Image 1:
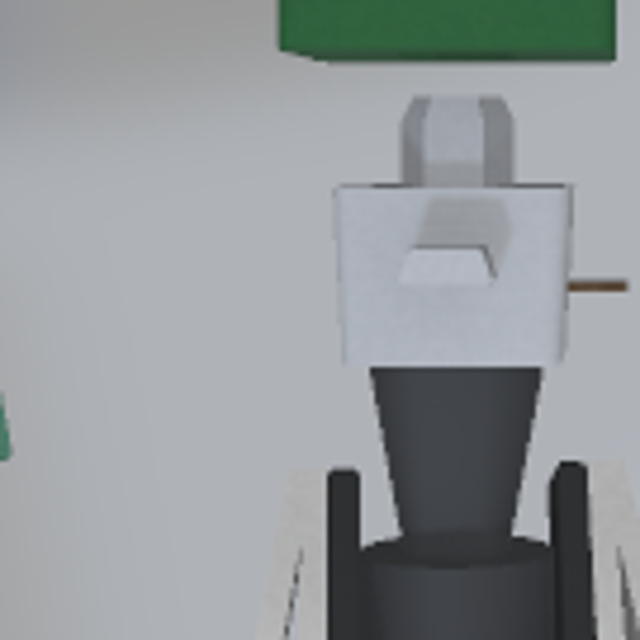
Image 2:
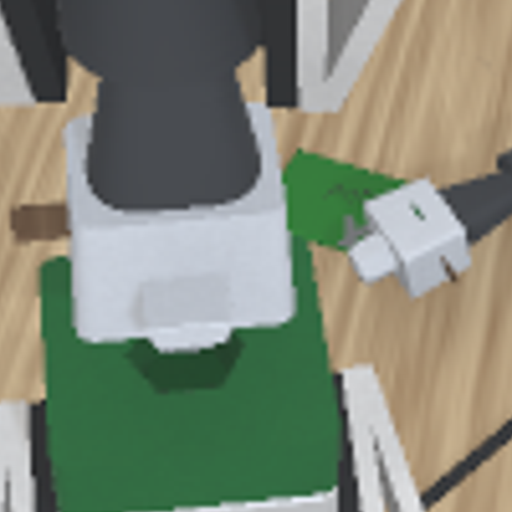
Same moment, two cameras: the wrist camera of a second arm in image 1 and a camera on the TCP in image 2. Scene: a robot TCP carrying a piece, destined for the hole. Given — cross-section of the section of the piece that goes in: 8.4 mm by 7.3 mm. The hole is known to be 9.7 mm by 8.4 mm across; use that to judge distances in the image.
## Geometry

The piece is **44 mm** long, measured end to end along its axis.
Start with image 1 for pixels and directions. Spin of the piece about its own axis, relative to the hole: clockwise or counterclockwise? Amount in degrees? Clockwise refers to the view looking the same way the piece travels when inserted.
0 degrees
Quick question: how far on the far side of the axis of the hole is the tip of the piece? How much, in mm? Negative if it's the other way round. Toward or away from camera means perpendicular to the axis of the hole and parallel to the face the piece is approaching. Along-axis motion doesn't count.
0
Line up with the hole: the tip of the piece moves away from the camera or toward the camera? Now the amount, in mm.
0 mm
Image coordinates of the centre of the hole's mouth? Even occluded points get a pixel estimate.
[458, 56]
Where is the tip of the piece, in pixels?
[458, 96]
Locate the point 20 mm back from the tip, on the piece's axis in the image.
[457, 368]
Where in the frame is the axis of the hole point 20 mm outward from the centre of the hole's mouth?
[457, 327]
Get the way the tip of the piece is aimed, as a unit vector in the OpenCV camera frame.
[0.00, -1.00, 0.04]
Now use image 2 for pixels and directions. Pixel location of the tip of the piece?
[183, 323]
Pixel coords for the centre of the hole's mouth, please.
[185, 346]
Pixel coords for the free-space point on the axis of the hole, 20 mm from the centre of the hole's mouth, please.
[174, 183]
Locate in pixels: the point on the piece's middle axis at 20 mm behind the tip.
[172, 156]
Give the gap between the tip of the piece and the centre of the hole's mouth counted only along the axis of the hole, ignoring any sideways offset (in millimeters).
3
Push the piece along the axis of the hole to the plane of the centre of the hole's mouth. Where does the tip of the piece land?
[185, 345]
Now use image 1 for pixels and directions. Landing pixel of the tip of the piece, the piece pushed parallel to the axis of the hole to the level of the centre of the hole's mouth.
[458, 56]
